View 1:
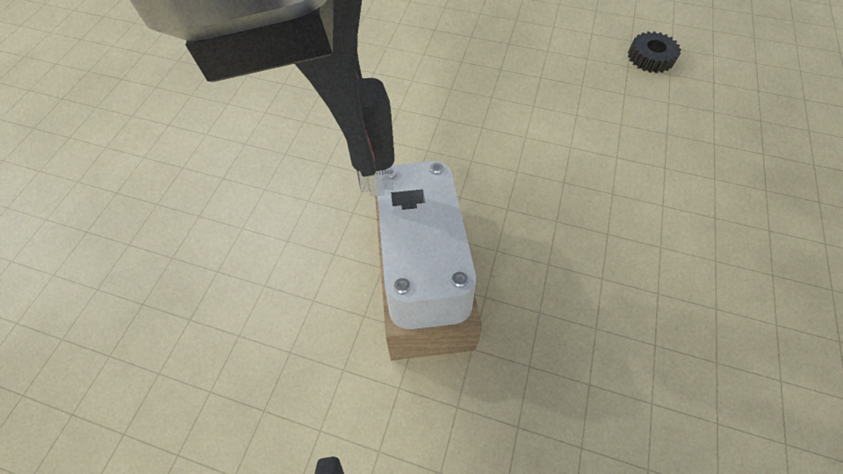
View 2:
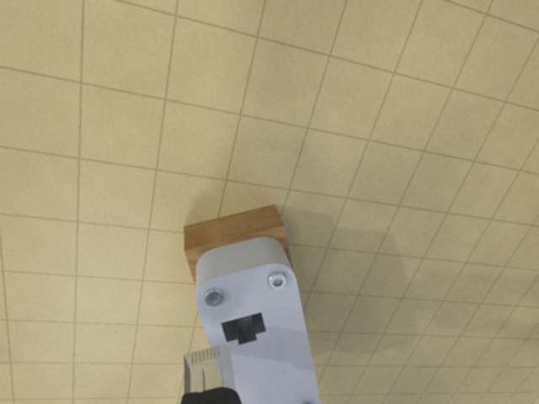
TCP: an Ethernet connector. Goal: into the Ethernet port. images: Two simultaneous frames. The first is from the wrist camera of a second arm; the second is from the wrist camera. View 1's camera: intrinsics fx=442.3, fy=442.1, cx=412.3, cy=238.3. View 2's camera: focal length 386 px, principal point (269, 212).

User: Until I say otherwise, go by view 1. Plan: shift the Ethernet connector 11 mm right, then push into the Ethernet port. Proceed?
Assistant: Not yet. Swing the Ethernet connector's back end 9° to the far side, pivoting on its tip. Then make that move, and guide it straight in.
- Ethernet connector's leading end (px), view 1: (376, 183)
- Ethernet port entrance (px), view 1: (408, 197)
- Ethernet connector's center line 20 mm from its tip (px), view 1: (371, 145)
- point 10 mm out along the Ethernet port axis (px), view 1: (406, 178)
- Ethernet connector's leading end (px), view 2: (208, 355)
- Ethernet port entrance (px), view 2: (243, 327)
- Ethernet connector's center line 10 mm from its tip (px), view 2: (210, 388)
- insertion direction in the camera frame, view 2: [-0.16, -0.35, 0.92]
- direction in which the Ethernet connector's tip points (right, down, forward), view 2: [-0.19, -0.49, 0.85]
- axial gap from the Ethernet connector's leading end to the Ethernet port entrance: 8 mm
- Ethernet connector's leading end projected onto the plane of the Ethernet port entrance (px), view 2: (207, 335)
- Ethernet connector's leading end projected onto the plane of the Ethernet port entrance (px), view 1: (378, 199)
